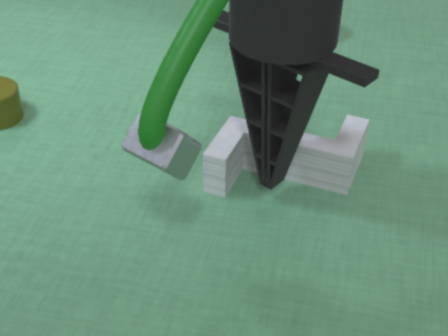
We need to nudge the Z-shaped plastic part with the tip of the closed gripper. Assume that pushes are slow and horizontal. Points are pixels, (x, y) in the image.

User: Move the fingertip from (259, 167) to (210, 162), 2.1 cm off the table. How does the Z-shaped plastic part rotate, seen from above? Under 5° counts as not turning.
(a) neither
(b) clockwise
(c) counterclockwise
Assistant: b
